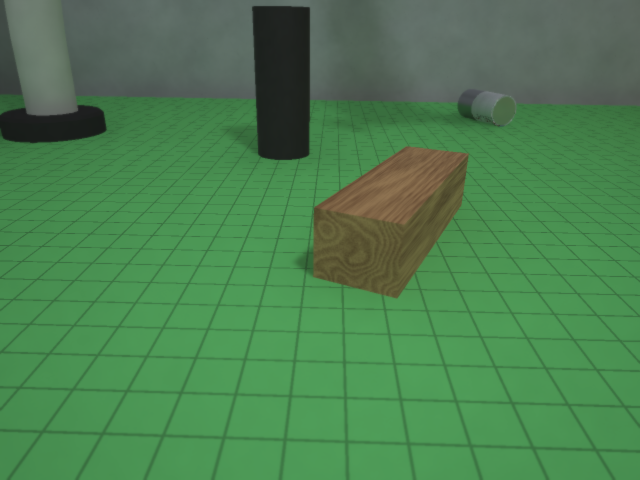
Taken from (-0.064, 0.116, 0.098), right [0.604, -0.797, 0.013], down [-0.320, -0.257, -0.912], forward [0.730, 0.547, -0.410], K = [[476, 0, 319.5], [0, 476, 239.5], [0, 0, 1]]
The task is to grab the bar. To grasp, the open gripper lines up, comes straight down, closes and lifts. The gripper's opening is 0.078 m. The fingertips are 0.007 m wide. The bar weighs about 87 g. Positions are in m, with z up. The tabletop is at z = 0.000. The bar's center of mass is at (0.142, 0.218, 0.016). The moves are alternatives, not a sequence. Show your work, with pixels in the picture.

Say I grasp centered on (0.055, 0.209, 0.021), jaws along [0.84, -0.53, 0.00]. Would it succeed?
Open fingertips: (197, 280) and (407, 247)
Their height above the table: 0.021 m
Way in: a finger hits the bar at (407, 222).
Answer: No.

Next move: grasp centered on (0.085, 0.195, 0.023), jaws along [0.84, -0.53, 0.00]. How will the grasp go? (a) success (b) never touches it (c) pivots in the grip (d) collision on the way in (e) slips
Open fingertips: (290, 255) and (472, 228)
Their height above the table: 0.023 m
Way in: clear.
The fingers overlap it by 0.009 m from their tips.
They meet a corner or a slope.
That's too steep for friction to hold.
Answer: e

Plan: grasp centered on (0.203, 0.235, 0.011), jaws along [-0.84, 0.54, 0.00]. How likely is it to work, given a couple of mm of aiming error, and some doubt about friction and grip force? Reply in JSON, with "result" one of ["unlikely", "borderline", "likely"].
Open fingertips: (368, 187) and (477, 176)
Their height above the table: 0.011 m
Way in: clear.
The fingers overlap it by 0.021 m from their tips.
They meet a corner or a slope.
That's too steep for friction to hold.
Answer: {"result": "unlikely"}

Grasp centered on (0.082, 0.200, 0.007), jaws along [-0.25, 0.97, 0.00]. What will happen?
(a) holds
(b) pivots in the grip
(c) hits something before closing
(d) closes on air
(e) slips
Open fingertips: (281, 258) and (470, 297)
Their height above the table: 0.007 m
Way in: clear.
The fingers overlap it by 0.024 m from their tips.
Width at the pads: 0.036 m
Once gripped, the pads press on it head-on.
Weight: about 87 g
Center of mass: (402, 206), 0.061 m horizontally from the middle of where it's gripped
The pads can hold that.
Answer: a

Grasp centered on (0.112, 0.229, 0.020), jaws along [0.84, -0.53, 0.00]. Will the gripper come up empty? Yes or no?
Open fingertips: (270, 219) and (424, 200)
Their height above the table: 0.020 m
Way in: a finger hits the bar at (423, 176).
Answer: Yes

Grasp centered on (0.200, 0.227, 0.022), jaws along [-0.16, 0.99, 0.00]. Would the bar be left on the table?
Open fingertips: (376, 158) and (505, 176)
Their height above the table: 0.022 m
Way in: clear.
The fingers overlap it by 0.009 m from their tips.
Width at the pads: 0.036 m
Once gripped, the pads press on it head-on.
Weight: about 87 g
Center of mass: (402, 206), 0.060 m horizontally from the middle of where it's gripped
The pads can hold that.
Answer: No.

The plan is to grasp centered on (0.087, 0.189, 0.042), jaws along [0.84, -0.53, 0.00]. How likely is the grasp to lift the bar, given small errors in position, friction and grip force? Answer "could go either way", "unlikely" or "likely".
Open fingertips: (308, 207) and (497, 185)
Their height above the table: 0.042 m
Way in: clear.
Between the pads: nothing. They close 0.010 m short of it.
Answer: unlikely
